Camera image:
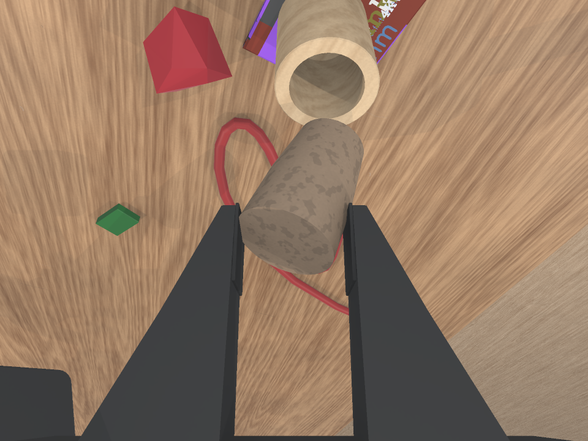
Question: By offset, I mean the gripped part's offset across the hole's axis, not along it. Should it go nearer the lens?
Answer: Yes

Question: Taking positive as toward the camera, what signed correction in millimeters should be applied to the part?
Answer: +4.1 mm

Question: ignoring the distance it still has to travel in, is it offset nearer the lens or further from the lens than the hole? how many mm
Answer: further from the lens, 4.1 mm

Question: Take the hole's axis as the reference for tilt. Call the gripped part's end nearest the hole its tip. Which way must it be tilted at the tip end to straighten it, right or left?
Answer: left

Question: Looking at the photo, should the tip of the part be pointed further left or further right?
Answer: It should be pointed further left.
